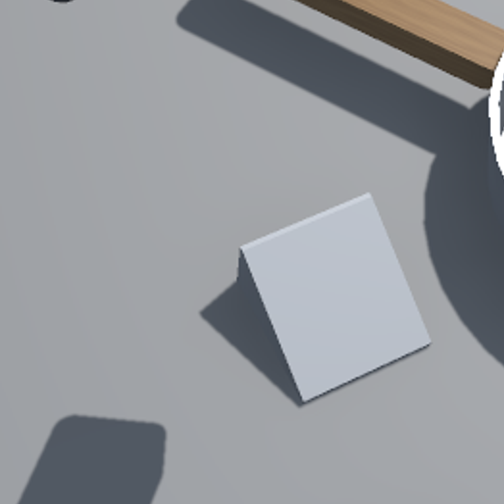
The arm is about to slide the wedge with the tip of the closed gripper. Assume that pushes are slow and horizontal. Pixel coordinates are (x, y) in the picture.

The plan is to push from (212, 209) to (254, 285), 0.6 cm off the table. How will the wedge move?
It slides, and turns counterclockwise by about 25° (seen from above).
